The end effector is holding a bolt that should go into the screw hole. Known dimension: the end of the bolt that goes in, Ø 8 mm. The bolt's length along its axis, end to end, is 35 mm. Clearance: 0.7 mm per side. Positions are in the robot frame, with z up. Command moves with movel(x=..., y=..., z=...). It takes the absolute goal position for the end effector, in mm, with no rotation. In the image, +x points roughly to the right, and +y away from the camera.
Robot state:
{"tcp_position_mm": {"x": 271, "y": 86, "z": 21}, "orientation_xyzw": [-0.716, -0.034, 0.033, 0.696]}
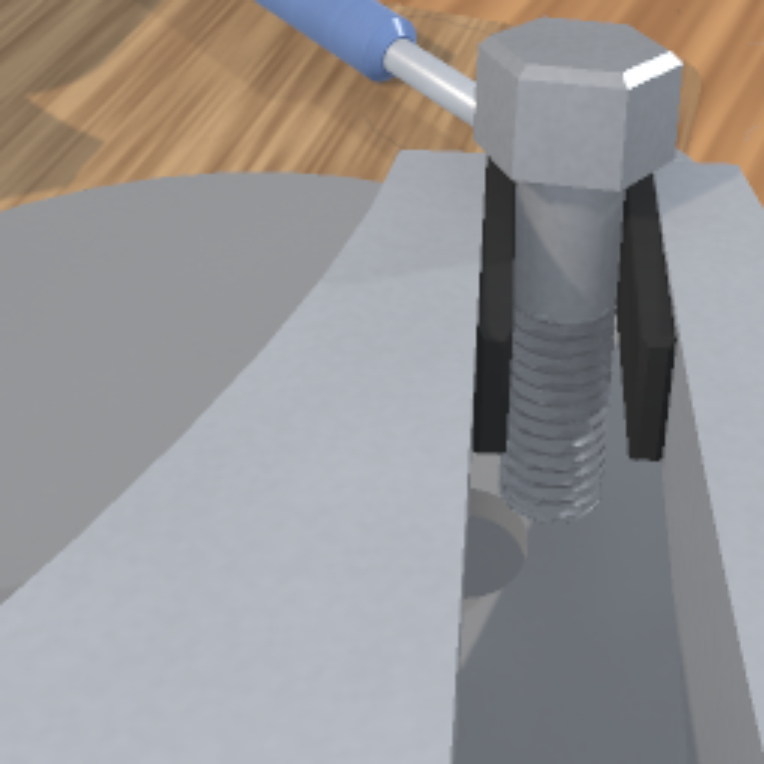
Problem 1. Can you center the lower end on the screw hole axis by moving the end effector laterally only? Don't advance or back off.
movel(x=265, y=84, z=21)
